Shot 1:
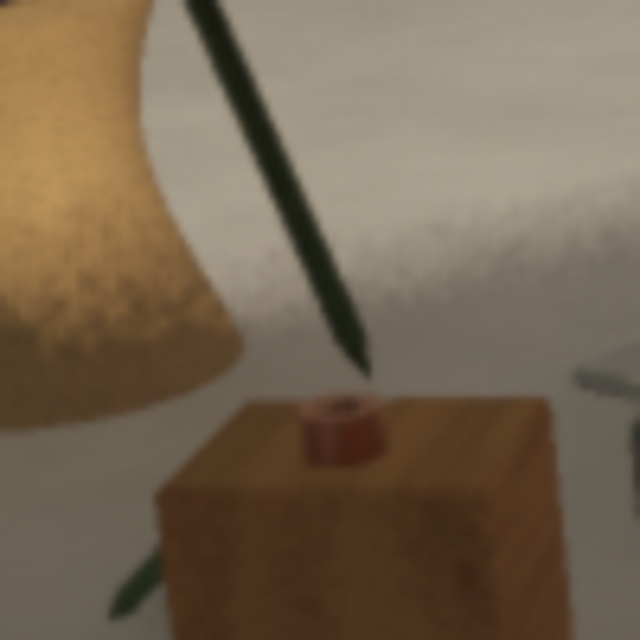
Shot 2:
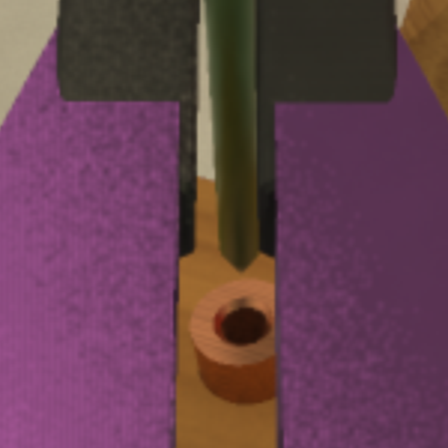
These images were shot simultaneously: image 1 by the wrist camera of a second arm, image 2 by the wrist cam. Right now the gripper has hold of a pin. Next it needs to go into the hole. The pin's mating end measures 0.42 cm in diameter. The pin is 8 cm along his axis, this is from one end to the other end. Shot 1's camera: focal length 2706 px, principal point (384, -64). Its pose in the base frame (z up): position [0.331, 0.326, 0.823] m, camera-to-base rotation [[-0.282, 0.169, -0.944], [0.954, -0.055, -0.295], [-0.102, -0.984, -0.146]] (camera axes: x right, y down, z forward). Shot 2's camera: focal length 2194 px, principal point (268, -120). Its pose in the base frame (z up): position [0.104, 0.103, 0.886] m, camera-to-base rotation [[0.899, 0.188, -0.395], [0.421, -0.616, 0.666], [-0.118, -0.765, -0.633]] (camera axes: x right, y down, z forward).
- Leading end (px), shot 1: (369, 378)
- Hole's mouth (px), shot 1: (340, 406)
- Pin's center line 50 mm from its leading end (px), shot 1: (212, 26)
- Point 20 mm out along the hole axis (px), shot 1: (323, 250)
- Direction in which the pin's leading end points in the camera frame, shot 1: [0.37, 0.88, 0.28]
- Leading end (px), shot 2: (241, 270)
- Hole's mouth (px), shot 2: (243, 321)
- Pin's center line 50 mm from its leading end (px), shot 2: (231, 20)
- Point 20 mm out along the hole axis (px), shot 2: (216, 183)
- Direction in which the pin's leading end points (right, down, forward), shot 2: [0.01, 0.55, 0.84]
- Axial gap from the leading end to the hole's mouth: 3.0 mm
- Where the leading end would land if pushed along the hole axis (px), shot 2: (245, 290)
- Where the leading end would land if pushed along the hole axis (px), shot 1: (371, 401)
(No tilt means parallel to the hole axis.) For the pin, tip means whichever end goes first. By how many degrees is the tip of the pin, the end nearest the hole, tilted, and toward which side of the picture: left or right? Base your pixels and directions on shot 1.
16° to the right
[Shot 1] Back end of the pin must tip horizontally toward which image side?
Right
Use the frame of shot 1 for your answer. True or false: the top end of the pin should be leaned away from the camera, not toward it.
True
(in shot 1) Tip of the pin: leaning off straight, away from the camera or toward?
Away
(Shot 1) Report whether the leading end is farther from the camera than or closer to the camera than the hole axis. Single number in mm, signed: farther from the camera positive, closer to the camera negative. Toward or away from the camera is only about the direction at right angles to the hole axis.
0.3
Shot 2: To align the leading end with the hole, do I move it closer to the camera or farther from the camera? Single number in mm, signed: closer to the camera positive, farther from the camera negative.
3.9
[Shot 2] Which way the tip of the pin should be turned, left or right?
It should be turned to the right.
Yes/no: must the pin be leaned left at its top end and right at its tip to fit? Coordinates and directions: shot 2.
yes
